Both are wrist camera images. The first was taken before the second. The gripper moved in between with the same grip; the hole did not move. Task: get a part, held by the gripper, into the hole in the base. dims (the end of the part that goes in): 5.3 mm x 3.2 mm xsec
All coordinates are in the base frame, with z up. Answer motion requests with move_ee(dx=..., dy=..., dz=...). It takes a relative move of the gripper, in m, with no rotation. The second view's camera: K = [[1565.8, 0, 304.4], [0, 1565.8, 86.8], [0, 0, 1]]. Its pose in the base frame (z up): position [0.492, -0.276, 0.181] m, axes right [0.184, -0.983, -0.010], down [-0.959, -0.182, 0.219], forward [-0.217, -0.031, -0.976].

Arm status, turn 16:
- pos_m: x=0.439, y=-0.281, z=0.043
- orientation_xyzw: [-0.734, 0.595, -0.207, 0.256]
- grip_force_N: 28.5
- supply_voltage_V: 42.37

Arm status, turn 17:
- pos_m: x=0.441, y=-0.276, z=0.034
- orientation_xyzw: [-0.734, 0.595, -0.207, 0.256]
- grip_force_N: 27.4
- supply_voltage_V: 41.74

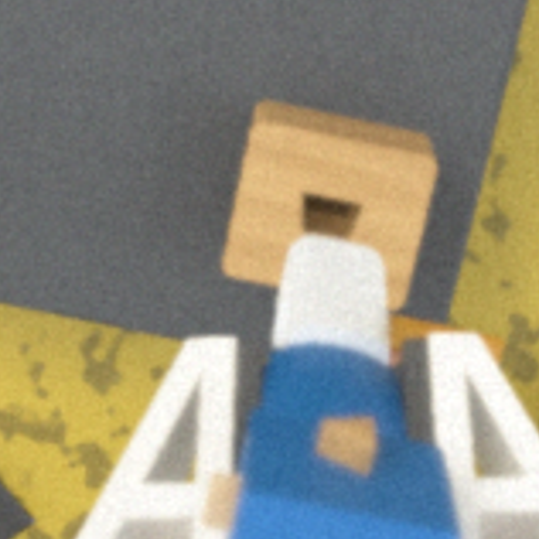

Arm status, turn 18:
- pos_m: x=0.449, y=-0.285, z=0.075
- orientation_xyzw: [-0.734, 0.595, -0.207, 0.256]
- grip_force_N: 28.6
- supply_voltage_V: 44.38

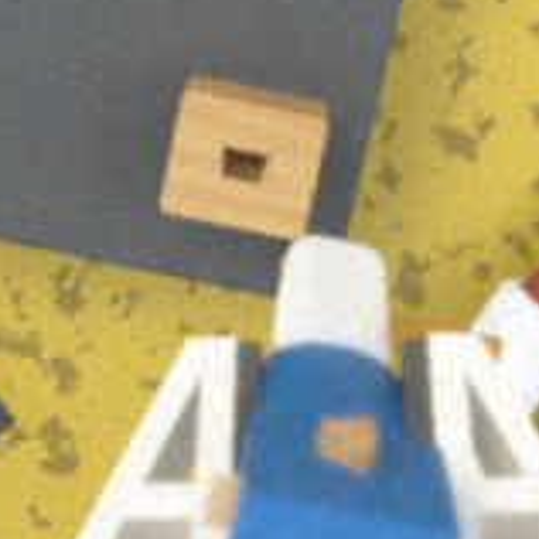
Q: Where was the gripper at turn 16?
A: x=0.439, y=-0.281, z=0.043

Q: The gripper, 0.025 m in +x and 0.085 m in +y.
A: move_ee(dx=0.025, dy=0.085, dz=0.000)

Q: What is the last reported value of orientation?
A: [-0.734, 0.595, -0.207, 0.256]
